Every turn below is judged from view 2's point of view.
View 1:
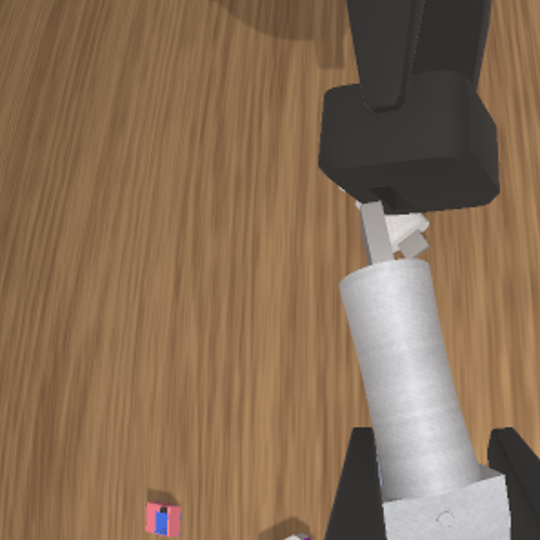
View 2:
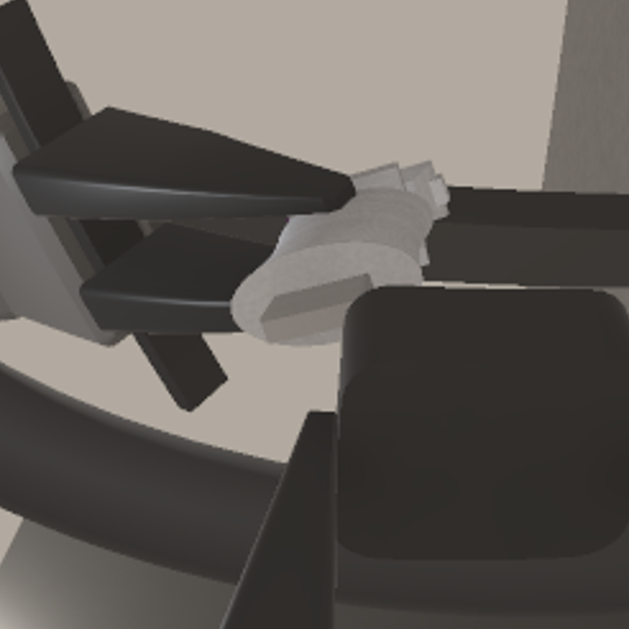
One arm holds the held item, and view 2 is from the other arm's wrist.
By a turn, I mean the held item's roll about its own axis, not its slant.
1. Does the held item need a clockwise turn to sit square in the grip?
No

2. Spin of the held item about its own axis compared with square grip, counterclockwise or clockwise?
Clockwise
